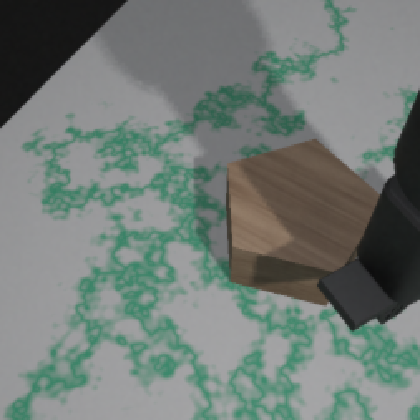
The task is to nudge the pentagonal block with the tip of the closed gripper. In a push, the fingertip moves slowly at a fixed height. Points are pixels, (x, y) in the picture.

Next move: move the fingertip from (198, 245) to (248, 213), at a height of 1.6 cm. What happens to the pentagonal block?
It slides, and turns clockwise by about 20° (seen from above).
